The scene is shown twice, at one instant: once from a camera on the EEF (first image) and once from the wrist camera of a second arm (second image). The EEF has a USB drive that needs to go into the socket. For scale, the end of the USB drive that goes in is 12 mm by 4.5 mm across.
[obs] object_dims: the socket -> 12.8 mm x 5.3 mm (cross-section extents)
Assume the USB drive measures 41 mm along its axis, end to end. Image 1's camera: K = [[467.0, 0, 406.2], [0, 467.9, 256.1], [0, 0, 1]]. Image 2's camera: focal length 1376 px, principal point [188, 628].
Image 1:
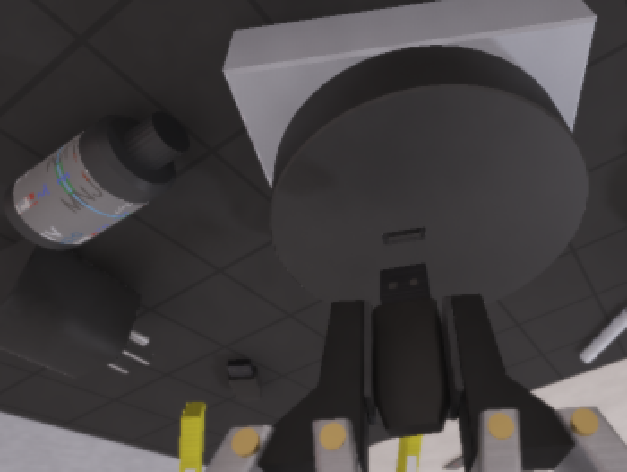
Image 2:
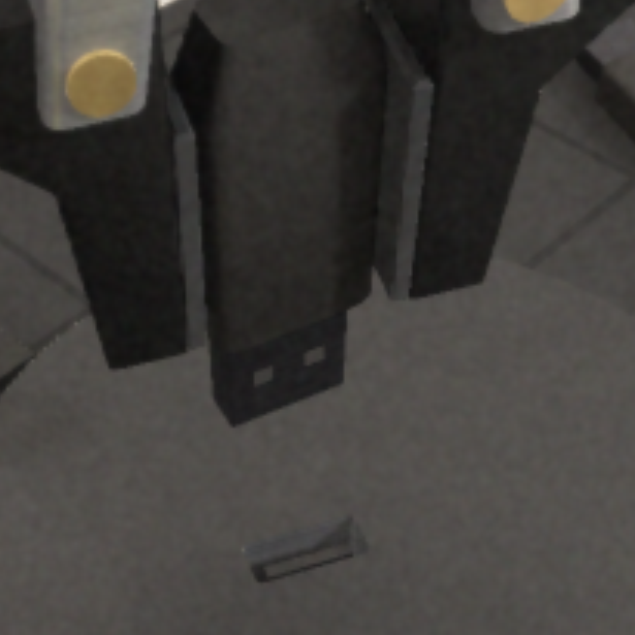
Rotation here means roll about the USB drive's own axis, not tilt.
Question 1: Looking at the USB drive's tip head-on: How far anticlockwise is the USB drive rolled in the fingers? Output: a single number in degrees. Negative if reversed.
-10.4
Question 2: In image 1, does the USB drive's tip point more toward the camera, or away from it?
Away
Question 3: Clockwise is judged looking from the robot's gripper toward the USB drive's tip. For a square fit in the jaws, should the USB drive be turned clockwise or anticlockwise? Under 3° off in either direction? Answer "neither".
Clockwise
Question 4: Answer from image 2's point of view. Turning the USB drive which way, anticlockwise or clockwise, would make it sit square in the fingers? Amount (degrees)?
10.4° clockwise
